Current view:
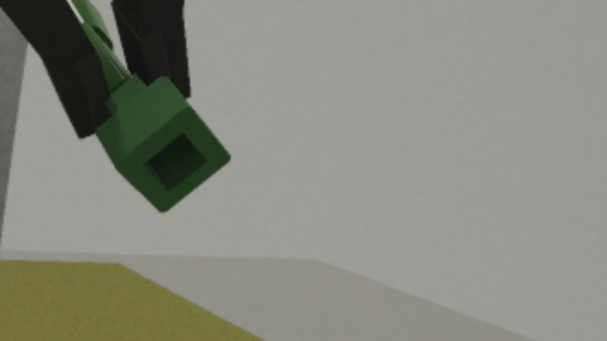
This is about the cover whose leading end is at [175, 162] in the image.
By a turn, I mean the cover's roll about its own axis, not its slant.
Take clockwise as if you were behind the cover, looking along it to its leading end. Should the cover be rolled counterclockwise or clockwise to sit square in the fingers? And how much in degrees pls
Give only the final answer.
22° counterclockwise
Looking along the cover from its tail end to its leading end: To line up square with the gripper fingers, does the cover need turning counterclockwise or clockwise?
counterclockwise
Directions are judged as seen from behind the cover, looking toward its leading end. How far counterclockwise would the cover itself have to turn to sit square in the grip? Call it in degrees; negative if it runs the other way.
22
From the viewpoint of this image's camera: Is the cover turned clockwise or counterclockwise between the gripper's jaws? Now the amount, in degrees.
22° counterclockwise
